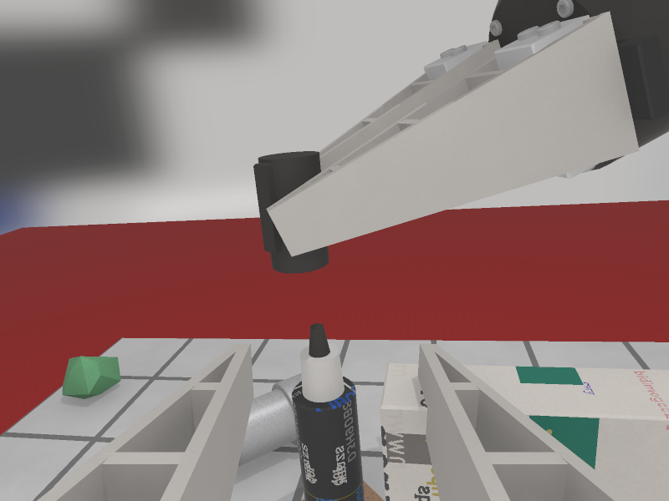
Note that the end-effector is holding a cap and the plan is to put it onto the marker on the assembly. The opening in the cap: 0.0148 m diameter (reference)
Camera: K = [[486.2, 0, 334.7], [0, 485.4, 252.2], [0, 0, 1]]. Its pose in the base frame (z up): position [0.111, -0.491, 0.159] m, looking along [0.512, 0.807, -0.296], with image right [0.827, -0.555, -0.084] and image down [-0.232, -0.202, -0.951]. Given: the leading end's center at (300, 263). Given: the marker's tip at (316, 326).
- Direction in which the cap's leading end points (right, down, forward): [0.08, 0.95, 0.30]
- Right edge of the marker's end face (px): (323, 325)
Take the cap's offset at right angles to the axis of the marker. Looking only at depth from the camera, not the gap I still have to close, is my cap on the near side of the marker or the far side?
It's on the far side.
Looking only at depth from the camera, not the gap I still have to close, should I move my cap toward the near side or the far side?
Toward the near side.
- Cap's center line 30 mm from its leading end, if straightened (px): (290, 167)
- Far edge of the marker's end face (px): (316, 323)
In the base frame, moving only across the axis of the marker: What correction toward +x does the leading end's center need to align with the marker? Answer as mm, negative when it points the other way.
+2
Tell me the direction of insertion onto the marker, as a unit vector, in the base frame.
[0.00, 0.00, -1.00]
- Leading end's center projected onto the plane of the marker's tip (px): (307, 324)
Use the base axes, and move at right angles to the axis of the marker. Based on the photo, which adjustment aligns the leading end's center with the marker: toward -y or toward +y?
-y
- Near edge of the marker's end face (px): (317, 329)
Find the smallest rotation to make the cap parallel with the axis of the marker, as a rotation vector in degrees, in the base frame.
[0, 0, 0]
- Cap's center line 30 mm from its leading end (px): (290, 167)
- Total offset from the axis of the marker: 4 mm
